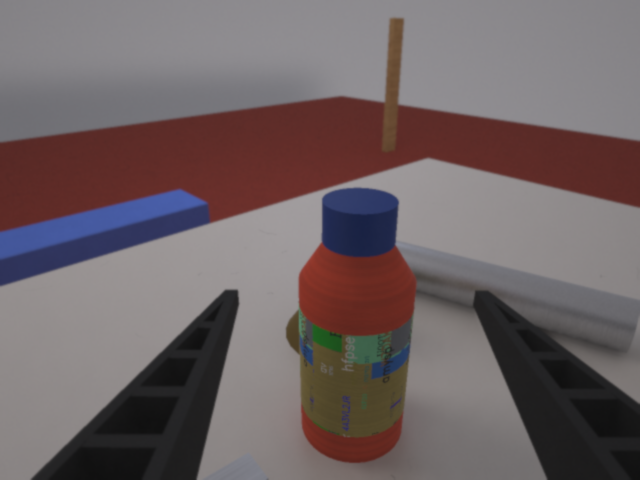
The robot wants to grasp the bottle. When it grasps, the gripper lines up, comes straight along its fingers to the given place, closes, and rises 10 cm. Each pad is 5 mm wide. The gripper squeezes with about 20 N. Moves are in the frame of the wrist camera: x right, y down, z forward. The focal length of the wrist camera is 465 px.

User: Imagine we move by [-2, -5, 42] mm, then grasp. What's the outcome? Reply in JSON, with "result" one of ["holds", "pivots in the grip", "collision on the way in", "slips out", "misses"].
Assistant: {"result": "holds"}

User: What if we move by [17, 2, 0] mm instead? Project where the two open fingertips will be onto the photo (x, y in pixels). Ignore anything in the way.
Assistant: [294, 301] and [529, 302]

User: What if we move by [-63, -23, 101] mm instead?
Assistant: [149, 227] and [285, 227]
